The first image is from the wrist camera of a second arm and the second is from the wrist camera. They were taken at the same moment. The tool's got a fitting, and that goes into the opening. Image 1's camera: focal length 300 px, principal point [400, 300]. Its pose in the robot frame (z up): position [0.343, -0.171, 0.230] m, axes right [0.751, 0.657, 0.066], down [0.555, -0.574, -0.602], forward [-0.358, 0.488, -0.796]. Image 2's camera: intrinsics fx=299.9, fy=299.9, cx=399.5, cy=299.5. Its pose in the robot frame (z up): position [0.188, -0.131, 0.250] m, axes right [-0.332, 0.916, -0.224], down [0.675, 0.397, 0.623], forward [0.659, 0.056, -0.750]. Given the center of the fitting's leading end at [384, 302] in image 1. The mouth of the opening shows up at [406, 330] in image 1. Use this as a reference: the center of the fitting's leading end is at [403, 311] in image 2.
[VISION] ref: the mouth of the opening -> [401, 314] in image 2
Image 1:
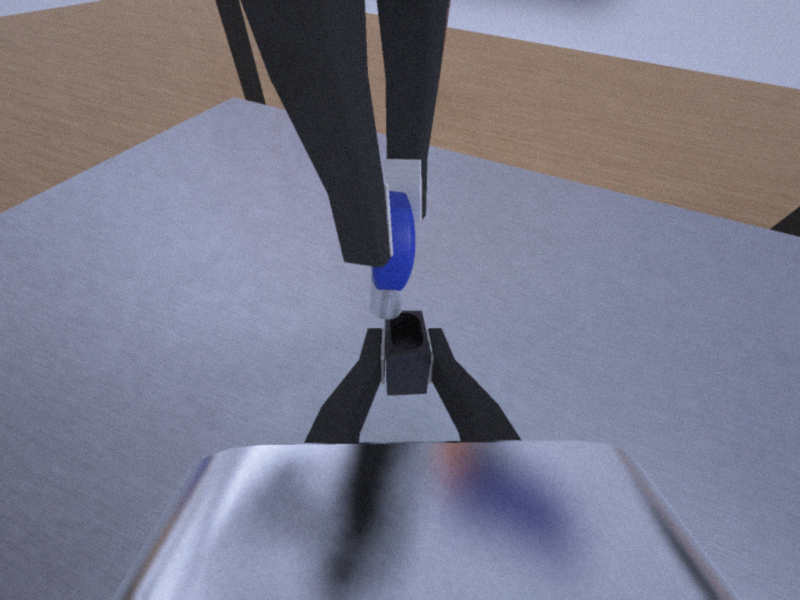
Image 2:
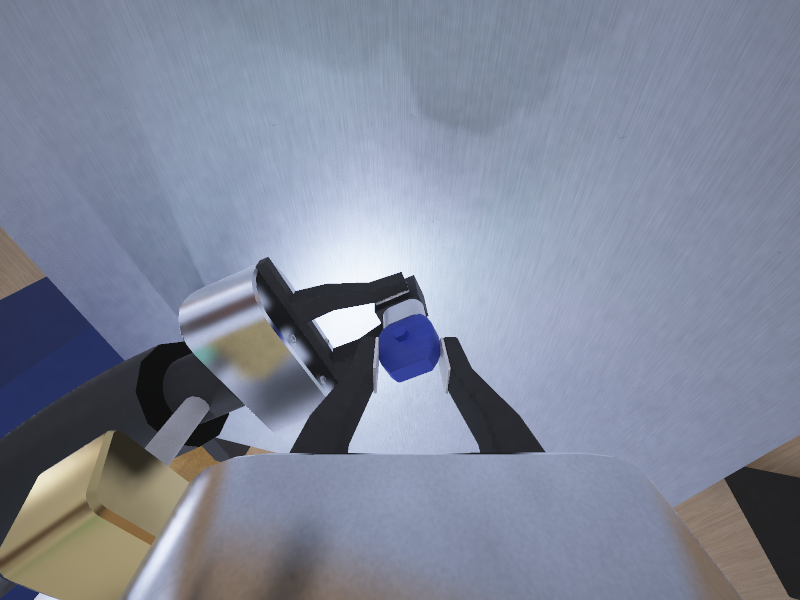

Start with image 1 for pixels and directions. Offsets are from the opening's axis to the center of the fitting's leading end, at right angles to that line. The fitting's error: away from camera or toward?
Away from the camera.
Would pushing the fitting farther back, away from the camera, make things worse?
Yes
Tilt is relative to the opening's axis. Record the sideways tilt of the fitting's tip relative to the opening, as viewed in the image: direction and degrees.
Left, 5.2°
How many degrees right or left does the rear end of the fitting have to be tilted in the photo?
5.2° left.
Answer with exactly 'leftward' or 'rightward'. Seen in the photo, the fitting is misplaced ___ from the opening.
leftward
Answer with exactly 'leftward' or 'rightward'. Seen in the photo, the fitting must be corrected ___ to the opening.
rightward
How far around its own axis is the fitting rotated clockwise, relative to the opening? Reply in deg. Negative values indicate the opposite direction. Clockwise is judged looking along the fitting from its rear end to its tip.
-1.1
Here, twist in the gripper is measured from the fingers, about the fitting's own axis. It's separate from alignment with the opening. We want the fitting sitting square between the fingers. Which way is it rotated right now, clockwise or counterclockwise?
Right now it's rotated counterclockwise, by 25.8°.
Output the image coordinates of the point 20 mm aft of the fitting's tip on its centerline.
[389, 257]
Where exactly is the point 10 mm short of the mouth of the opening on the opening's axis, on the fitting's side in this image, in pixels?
[407, 310]
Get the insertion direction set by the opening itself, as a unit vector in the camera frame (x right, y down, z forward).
[-0.03, 0.82, 0.58]
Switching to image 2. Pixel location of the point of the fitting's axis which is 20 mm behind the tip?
[407, 337]
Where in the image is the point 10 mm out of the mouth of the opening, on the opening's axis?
[402, 324]
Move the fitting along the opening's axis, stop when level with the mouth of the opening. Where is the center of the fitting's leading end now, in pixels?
[401, 300]
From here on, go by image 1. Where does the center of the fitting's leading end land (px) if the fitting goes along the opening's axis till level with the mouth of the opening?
[384, 324]
